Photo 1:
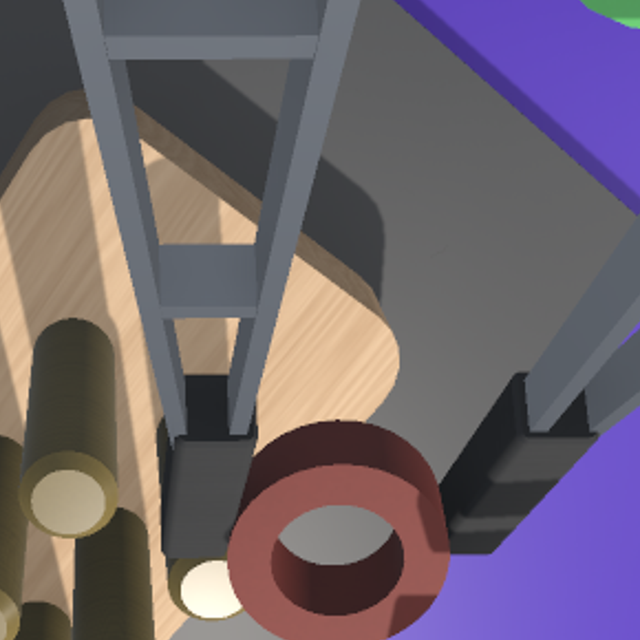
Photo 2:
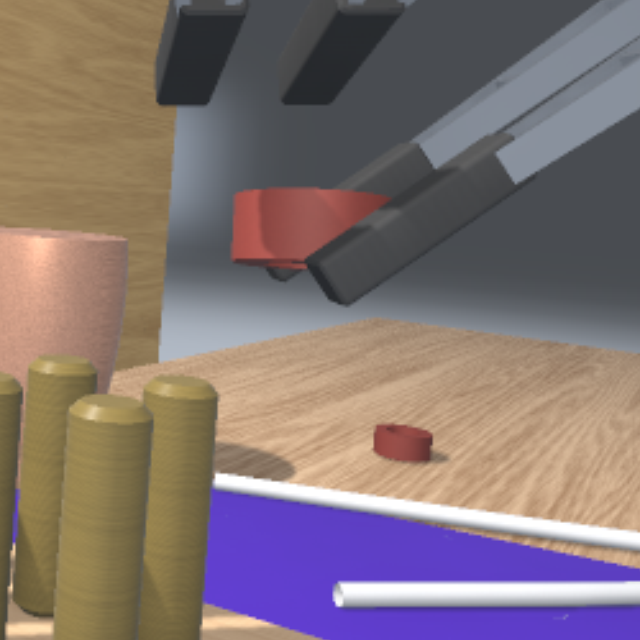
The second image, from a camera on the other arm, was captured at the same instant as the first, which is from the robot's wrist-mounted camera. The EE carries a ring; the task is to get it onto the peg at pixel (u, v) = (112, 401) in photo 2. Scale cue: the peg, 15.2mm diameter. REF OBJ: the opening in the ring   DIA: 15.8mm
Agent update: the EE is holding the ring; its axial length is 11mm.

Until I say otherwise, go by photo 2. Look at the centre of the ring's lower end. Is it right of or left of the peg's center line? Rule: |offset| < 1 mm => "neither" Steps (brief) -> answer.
Leading end at (310, 266), peg at (112, 401)
Gap along the axis ≈ 27.0 mm
Pushed straight on, it lands at (298, 427)
Its miss has a component of 187.6 px right
Scale that way ≈ 5.85 px/mm
Offset = 187.6 / 5.85 = 32.1 mm
Answer: right
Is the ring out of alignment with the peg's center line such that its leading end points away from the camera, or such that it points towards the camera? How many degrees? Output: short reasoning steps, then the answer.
If it were straight, the ring would be seen about 86° from end-on
It's seen about 93° from end-on
Its rear end leans 93 - 86 = 7° away from the camera, so its leading end points towards the camera
Answer: towards, 7°
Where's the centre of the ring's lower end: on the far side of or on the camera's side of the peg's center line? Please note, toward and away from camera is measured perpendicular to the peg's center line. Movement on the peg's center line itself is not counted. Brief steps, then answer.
Photo 2: leading end at (310, 266), peg at (112, 401)
Photo 1: leading end at (334, 513), peg at (215, 590)
Let g be the gap along the axis, d the offset away from photo 2's camera, and s the offset to the right in photo 2
s ≈ 32.1 mm
In photo 2 it looks 24.7 mm out along the axis: 0.98 g + 0.21 d - 0.02 s = 24.7
In photo 1 it looks 16.2 mm across the axis (right is positive): -0.94 d + 0.35 s = 16.2
Solving: g = 27.0 mm, d = -5.3 mm
Answer: camera's side
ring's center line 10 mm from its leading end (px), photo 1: (336, 556)
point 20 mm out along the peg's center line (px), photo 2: (120, 289)
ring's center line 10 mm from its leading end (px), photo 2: (313, 207)
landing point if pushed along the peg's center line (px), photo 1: (305, 416)
